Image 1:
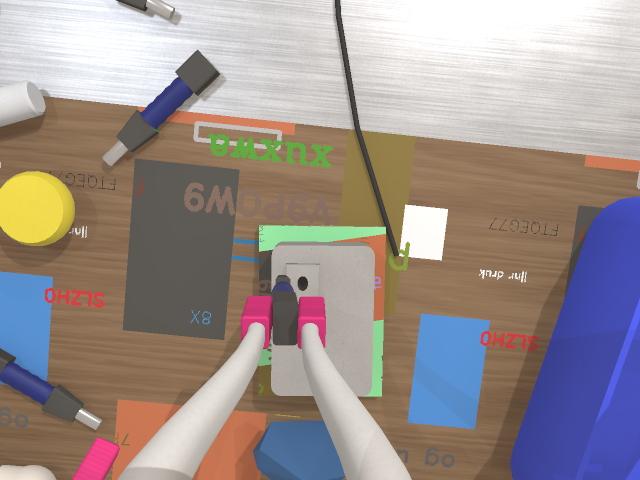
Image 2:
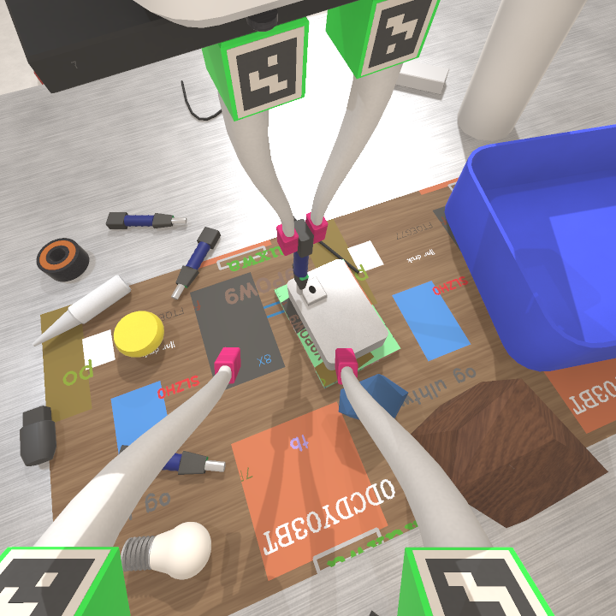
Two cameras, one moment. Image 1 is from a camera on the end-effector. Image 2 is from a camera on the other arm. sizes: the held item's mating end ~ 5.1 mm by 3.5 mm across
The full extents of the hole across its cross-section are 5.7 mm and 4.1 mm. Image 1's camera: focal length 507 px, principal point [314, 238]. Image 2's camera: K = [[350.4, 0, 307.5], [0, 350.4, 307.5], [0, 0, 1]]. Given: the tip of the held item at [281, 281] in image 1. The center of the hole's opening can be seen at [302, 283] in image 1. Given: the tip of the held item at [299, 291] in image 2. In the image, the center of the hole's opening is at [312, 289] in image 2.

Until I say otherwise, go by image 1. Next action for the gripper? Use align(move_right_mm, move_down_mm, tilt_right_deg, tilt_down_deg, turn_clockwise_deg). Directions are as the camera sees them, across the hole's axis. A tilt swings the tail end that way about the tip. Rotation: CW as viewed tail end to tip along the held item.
align(8.0, 1.3, -4, -1, 0)
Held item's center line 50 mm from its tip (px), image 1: [284, 315]
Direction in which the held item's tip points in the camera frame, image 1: [-0.08, -0.11, 0.99]
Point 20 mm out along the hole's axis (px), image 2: [311, 272]
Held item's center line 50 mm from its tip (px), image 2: [301, 241]
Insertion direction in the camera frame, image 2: [0.03, 0.42, 0.91]
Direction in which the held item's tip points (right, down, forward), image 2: [-0.04, 0.44, 0.90]
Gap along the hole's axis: 1.9 mm
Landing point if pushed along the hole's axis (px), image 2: [299, 293]
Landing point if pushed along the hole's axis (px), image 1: [281, 280]
